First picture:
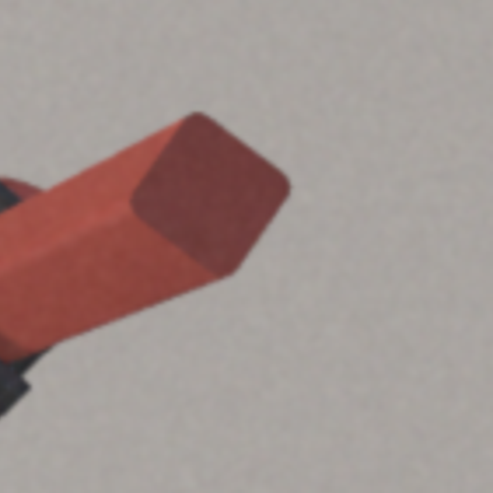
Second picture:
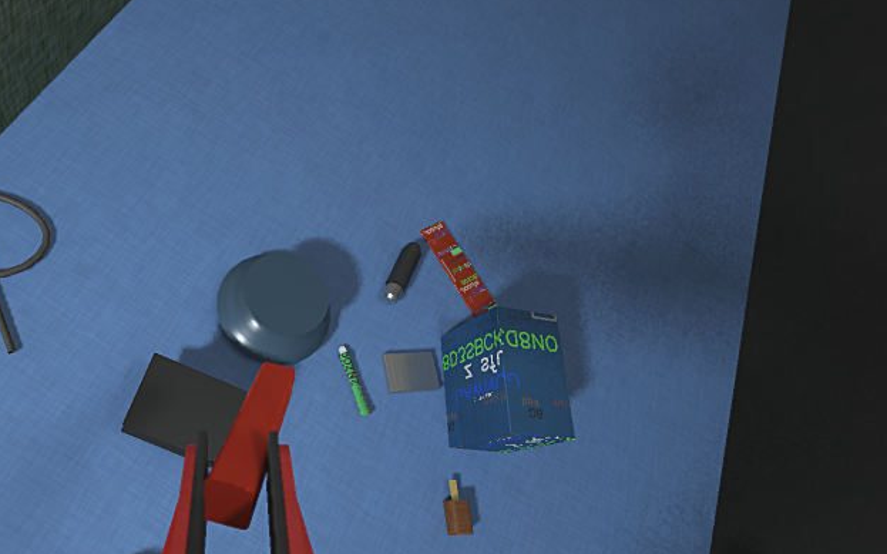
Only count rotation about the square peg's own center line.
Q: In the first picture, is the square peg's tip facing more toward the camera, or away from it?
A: Toward
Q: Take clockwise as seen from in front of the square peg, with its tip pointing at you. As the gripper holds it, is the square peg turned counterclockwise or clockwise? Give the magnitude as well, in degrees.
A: Counterclockwise, 8°
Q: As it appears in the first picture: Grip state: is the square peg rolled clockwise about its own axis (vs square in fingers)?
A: No
